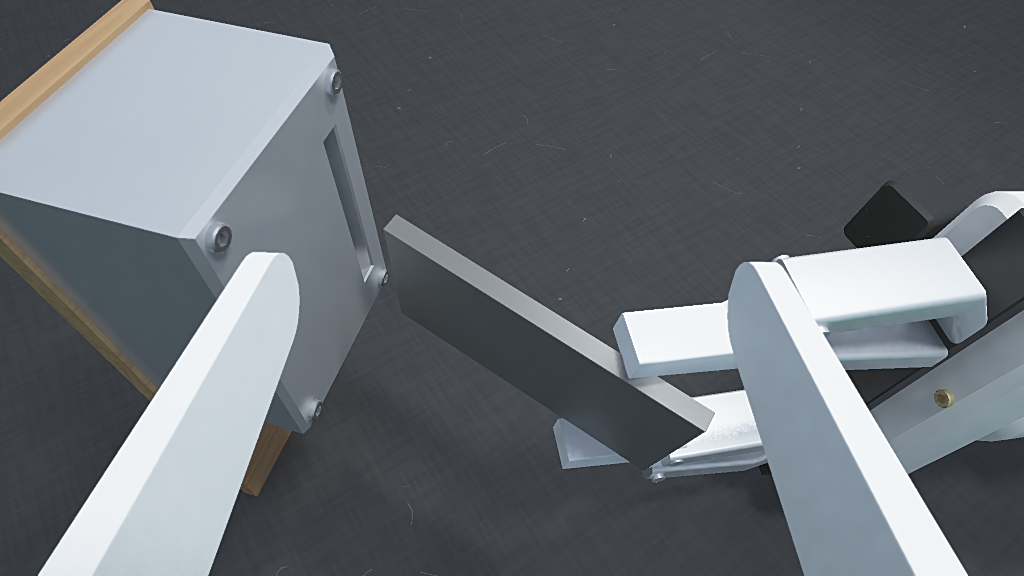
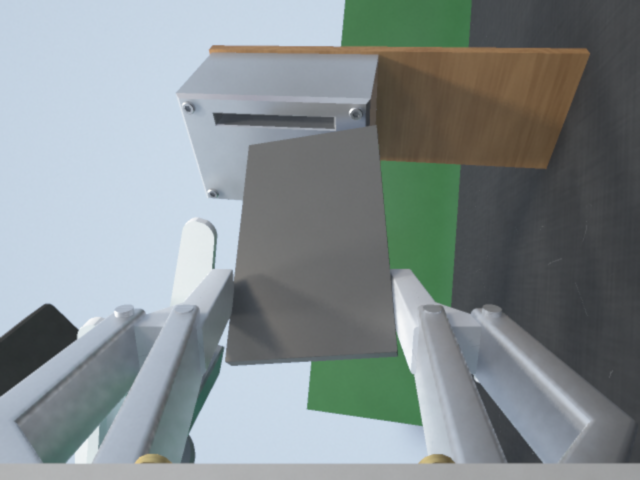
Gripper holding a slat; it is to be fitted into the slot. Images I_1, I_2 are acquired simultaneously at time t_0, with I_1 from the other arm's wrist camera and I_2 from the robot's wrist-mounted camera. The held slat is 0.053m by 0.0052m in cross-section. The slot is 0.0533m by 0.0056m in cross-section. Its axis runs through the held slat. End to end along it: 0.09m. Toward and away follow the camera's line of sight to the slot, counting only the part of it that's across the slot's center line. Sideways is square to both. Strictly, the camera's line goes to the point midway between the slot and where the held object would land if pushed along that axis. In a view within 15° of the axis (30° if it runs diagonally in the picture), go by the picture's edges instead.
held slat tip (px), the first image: x=398, y=269
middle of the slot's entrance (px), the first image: x=352, y=212
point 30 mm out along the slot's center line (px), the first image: x=459, y=238
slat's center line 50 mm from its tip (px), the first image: x=546, y=363
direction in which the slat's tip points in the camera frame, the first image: [-0.84, -0.52, 0.18]
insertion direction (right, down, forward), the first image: [-0.96, -0.24, 0.15]
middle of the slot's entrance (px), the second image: x=273, y=121
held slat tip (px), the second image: x=312, y=139
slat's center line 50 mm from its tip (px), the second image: x=311, y=245
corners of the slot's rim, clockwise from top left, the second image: x=213, y=113, x=334, y=117, x=334, y=129, x=216, y=125
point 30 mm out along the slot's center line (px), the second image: x=254, y=160
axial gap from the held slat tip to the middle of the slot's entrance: 1.1 cm
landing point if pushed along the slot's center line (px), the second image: x=317, y=125
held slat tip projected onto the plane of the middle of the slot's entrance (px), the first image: x=362, y=260
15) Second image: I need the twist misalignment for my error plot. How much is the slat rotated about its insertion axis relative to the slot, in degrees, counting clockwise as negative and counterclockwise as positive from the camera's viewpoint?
8°
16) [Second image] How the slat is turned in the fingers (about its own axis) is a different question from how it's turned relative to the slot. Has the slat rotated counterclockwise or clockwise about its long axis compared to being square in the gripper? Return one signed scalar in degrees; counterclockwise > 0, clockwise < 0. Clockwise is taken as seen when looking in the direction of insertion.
12
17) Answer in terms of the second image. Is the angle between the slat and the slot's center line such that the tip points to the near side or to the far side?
near side
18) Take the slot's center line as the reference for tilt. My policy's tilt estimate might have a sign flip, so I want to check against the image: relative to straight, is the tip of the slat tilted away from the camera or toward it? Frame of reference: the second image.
The tip is tilted toward the camera.
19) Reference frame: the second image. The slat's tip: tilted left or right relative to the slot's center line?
left
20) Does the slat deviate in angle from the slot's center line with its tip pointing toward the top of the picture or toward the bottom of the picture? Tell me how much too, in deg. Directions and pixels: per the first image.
up, 18°
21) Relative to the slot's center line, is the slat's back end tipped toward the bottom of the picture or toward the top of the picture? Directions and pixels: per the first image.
down
